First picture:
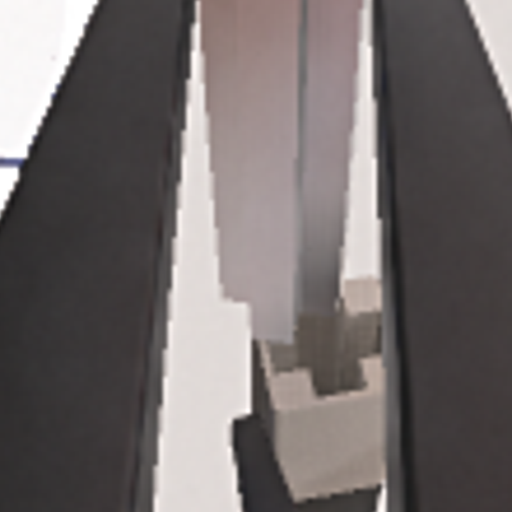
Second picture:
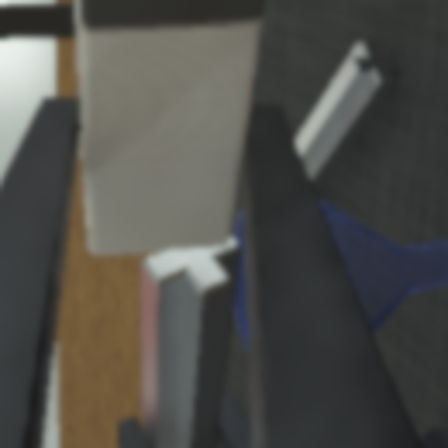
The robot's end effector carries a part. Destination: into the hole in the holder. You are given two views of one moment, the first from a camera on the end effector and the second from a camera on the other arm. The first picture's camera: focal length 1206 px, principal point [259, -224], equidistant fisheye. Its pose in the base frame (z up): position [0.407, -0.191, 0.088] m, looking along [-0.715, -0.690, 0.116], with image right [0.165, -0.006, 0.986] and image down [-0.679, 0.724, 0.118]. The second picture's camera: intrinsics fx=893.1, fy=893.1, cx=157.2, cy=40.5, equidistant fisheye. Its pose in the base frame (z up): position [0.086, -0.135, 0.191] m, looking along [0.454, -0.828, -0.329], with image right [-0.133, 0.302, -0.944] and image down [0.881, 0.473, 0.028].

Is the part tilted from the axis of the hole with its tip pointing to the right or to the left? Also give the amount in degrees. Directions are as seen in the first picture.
1° right

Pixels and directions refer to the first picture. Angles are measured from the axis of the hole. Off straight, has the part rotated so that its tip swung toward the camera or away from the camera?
Away from the camera

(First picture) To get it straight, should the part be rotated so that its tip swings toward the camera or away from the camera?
Toward the camera

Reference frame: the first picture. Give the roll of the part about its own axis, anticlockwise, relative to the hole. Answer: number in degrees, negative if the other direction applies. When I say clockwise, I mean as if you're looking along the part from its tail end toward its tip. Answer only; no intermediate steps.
-22

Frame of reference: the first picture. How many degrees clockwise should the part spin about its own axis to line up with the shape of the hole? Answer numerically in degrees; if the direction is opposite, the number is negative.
-22

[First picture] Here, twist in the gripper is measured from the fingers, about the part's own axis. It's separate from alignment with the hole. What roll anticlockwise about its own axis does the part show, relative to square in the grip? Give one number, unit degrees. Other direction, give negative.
-9

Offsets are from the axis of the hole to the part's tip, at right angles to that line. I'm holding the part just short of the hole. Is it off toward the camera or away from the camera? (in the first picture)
It's off toward the camera.

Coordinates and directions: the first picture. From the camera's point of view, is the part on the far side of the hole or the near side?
The near side
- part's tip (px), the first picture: [282, 293]
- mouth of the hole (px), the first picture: [328, 341]
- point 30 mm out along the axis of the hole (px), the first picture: [336, 261]
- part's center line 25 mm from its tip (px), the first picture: [282, 221]
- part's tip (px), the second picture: [192, 251]
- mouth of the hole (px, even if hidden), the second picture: [153, 196]
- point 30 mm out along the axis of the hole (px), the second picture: [149, 285]
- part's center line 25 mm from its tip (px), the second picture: [188, 318]
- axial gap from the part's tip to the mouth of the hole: 20.2 mm
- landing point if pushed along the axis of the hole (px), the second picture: [198, 189]
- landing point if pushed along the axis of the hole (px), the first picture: [280, 345]

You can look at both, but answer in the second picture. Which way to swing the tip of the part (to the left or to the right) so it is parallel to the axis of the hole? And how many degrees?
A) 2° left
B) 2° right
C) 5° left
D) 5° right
B

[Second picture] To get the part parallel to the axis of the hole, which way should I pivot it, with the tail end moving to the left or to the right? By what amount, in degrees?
2° left
